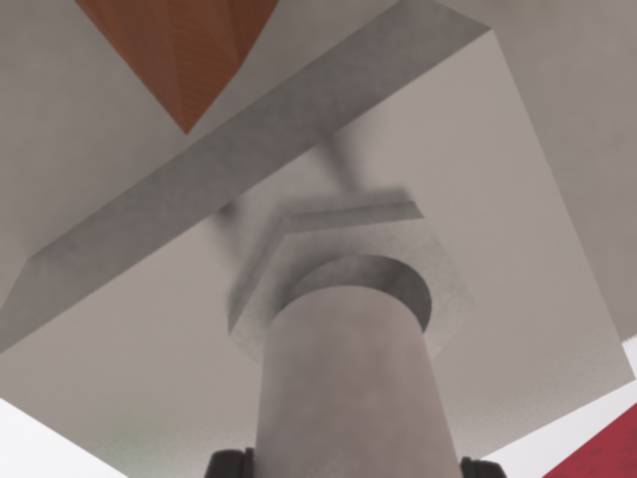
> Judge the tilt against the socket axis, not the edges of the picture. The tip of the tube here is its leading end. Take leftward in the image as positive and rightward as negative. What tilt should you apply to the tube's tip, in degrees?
7°

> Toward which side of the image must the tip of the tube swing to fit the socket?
Left

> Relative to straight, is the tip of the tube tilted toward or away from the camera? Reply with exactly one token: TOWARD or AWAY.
AWAY

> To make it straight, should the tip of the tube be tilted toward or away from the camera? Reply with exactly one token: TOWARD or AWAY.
TOWARD

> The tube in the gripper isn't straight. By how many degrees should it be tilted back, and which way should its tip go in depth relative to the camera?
3°, tip toward the camera

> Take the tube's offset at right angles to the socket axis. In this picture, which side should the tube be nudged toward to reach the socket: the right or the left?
It should be nudged toward the right.
